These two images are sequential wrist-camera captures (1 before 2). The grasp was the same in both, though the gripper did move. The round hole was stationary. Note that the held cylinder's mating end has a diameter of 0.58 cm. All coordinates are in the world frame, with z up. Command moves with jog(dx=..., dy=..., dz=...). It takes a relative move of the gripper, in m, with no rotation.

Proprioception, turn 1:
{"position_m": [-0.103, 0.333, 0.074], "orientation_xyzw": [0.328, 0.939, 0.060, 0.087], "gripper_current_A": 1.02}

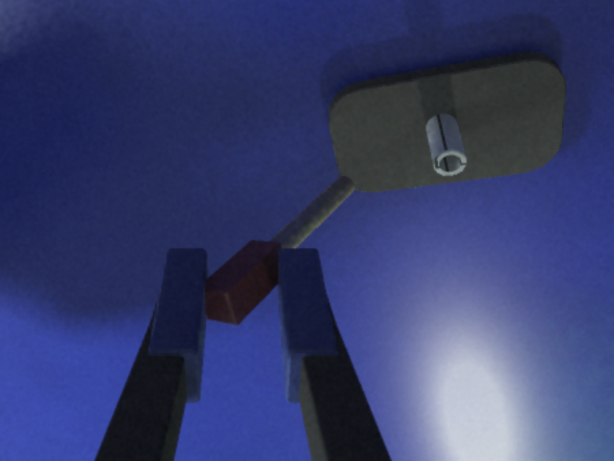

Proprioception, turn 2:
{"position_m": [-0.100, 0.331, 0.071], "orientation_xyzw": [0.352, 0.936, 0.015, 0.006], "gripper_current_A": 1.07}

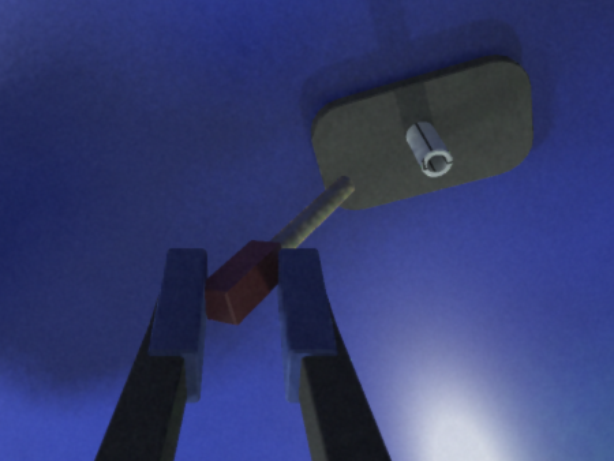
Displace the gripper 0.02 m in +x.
jog(dx=0.020, dy=0.000, dz=0.000)
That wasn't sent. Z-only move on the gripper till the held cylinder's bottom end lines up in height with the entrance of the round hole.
jog(dx=0.000, dy=0.000, dz=-0.007)
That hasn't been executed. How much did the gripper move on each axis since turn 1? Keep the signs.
[0.003, -0.002, -0.003]
